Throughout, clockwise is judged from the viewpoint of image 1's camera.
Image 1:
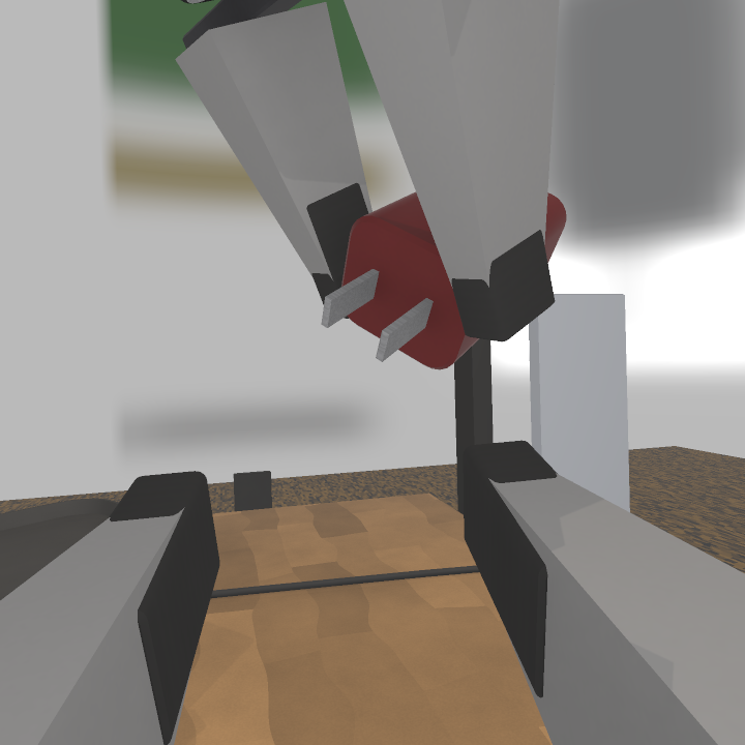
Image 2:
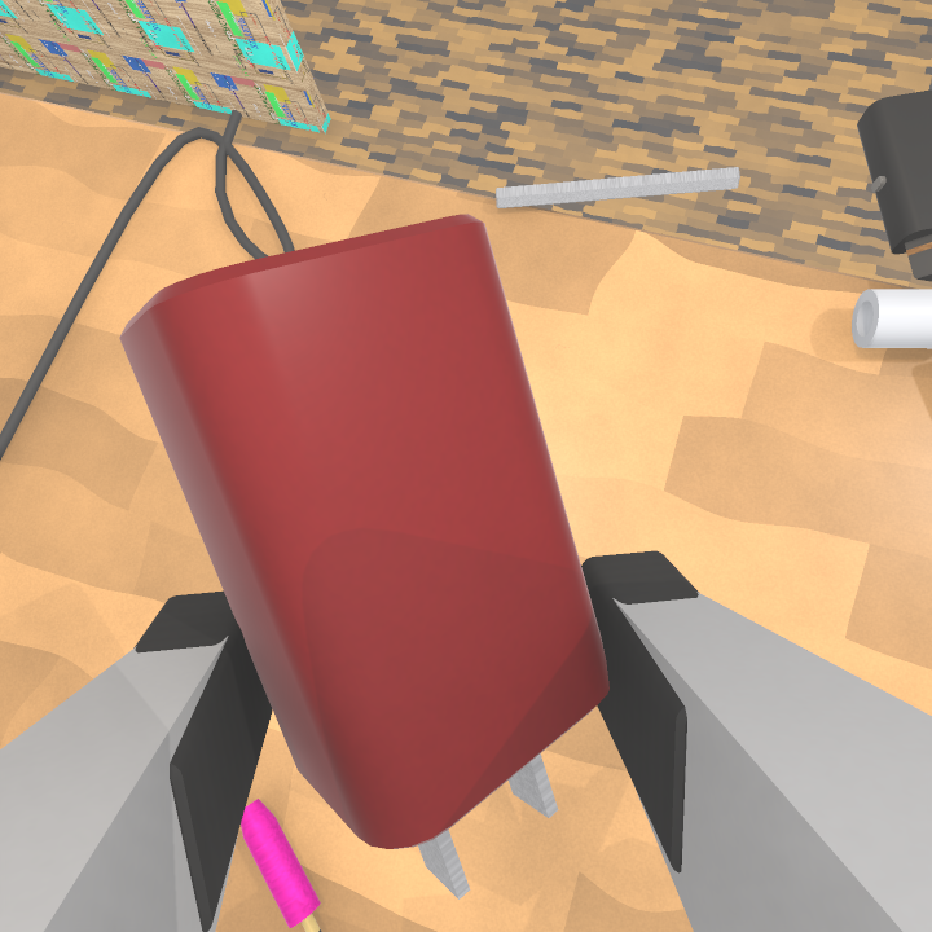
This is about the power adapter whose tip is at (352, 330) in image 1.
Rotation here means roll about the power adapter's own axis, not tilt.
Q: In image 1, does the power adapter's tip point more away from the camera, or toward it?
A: toward

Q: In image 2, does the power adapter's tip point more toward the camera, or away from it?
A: away

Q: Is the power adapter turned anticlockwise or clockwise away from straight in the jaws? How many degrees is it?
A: clockwise, 31°
